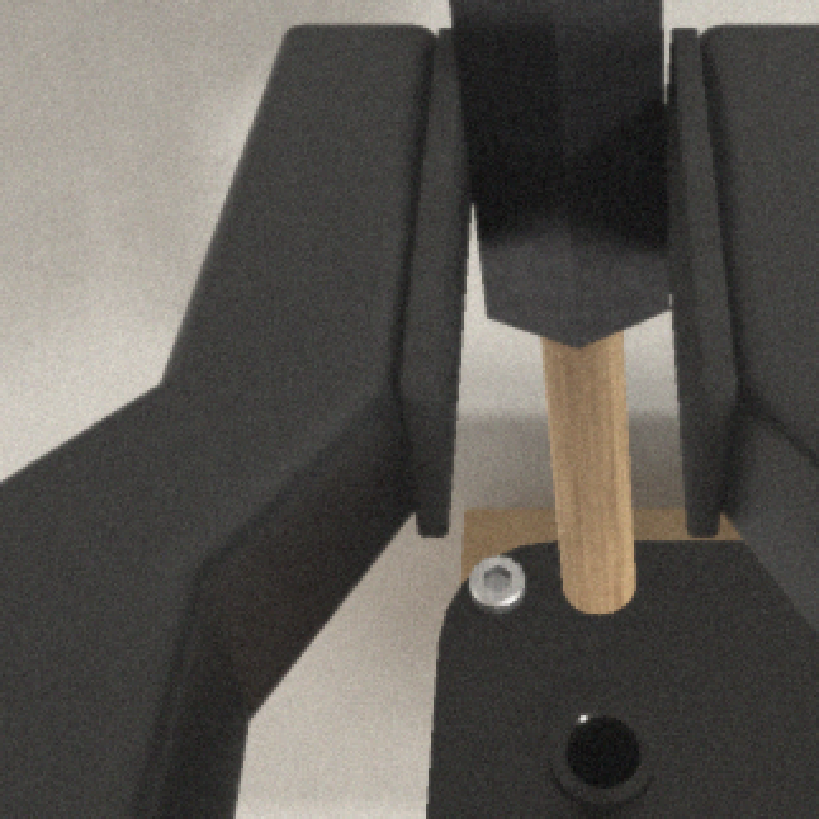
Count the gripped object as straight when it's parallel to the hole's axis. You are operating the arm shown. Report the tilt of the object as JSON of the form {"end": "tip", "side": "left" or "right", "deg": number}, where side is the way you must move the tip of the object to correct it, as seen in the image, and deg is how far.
{"end": "tip", "side": "left", "deg": 3.7}
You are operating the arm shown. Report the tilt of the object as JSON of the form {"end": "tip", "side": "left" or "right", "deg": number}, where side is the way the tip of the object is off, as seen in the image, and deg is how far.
{"end": "tip", "side": "right", "deg": 3.7}
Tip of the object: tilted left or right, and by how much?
Right by 3.7°
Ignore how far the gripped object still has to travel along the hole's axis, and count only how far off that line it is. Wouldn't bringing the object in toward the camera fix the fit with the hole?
Yes
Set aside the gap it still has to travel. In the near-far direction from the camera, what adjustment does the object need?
Move it nearer the camera.
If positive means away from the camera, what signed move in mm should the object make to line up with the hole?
-3 mm
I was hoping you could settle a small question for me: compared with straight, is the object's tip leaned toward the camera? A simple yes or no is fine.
Yes
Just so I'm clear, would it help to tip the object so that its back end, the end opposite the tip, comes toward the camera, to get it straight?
Yes
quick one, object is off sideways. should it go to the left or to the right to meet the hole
to the right
